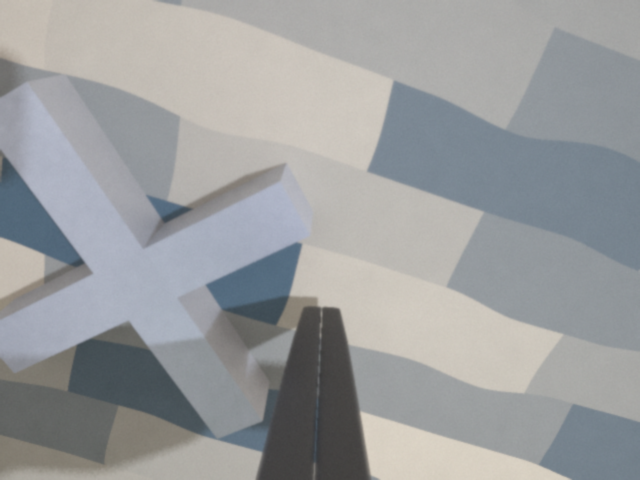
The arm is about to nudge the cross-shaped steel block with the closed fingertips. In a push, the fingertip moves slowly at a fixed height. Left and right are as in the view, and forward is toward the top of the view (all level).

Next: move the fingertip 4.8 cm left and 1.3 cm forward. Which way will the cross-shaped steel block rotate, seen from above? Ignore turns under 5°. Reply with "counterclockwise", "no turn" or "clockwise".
no turn
